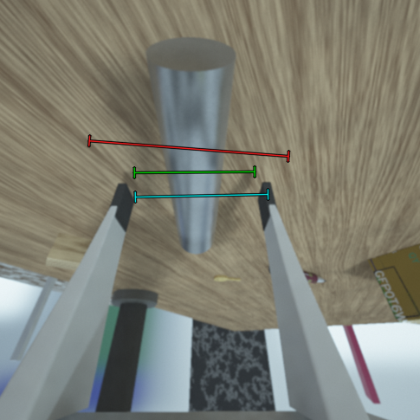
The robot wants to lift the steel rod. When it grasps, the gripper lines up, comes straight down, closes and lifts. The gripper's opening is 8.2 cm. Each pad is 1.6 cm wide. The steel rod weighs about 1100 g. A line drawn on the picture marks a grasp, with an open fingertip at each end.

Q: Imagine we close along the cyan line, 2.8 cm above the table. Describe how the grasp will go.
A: It slips out of the fingers as they lift.
